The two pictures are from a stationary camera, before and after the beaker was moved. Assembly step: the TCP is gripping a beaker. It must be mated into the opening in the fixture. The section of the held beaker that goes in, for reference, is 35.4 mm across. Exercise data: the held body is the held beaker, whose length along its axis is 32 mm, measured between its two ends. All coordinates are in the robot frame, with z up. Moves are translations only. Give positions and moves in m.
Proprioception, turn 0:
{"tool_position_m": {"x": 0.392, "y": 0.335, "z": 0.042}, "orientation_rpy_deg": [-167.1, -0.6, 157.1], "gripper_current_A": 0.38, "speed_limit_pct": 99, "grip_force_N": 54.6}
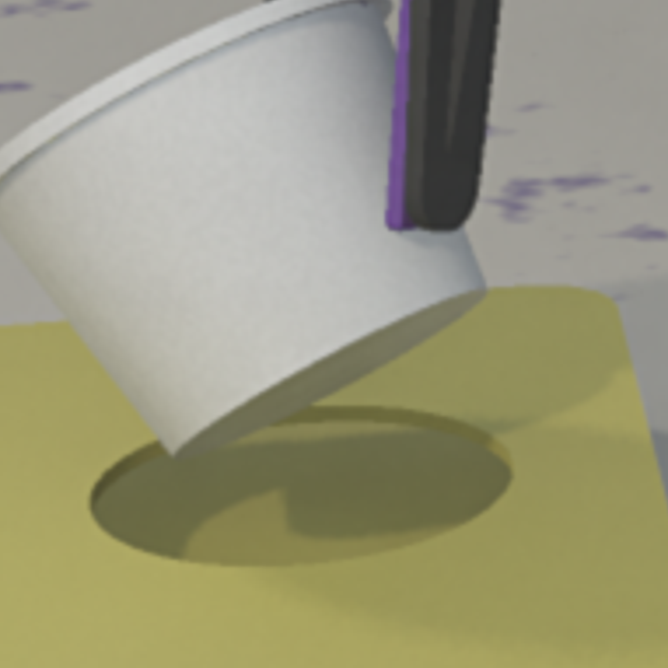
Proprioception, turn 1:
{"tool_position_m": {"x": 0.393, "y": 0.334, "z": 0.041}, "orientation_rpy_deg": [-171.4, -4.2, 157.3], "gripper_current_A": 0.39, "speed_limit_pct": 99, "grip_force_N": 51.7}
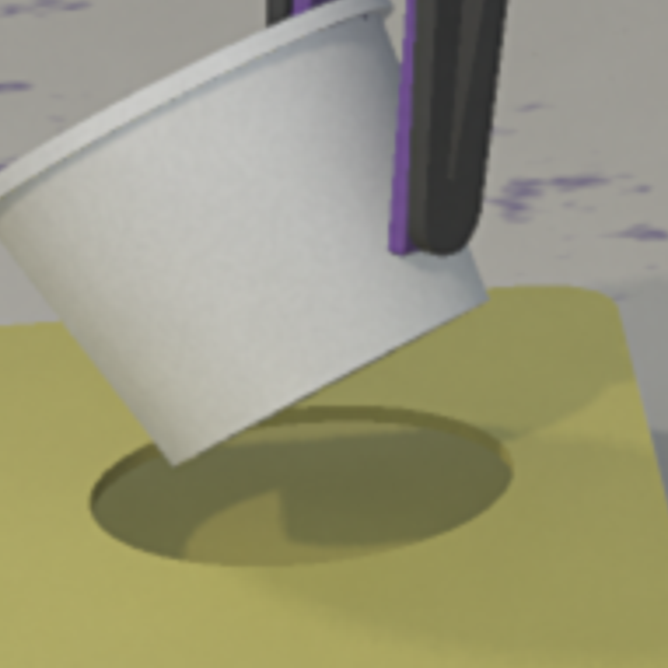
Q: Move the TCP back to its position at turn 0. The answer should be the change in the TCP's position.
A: {"x": -0.001, "y": 0.001, "z": 0.001}
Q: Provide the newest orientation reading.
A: [-171.4, -4.2, 157.3]
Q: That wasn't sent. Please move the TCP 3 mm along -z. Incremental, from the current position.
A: {"x": 0.000, "y": 0.000, "z": -0.003}
